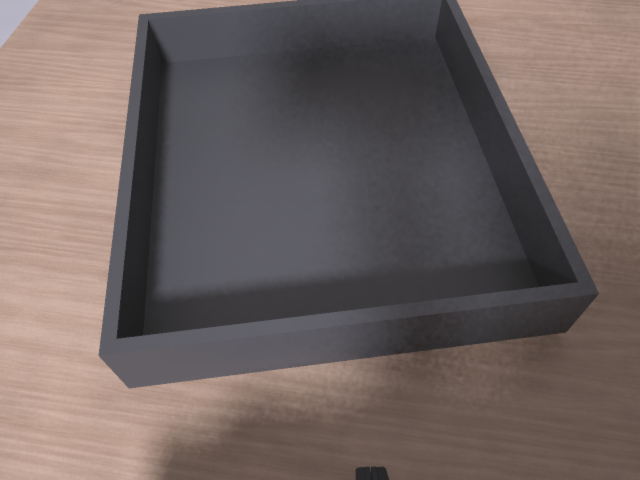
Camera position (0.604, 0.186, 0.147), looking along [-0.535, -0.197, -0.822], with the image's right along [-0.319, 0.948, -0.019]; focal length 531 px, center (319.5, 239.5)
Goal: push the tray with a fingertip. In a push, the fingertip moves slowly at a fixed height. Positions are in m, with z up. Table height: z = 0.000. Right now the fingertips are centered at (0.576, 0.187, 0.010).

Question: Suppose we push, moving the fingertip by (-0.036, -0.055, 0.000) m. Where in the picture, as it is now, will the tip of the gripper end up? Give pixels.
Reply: (223, 284)

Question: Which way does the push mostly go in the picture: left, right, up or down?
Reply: up

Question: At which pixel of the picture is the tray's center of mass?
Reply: (320, 159)

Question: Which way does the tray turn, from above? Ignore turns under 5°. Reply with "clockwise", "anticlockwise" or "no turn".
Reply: clockwise
